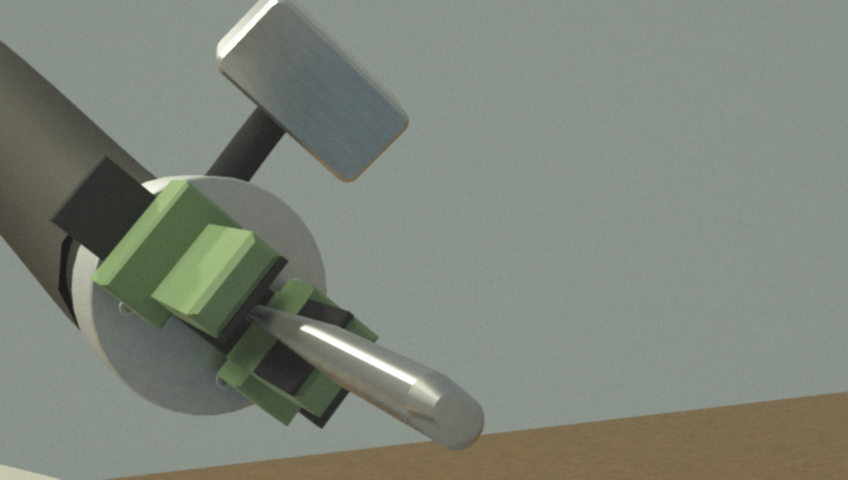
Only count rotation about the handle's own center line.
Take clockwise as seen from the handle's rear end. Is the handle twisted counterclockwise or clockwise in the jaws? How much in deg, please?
0°

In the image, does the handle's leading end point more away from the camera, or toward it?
Toward

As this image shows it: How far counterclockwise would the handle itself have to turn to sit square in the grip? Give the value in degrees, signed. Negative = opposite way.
0
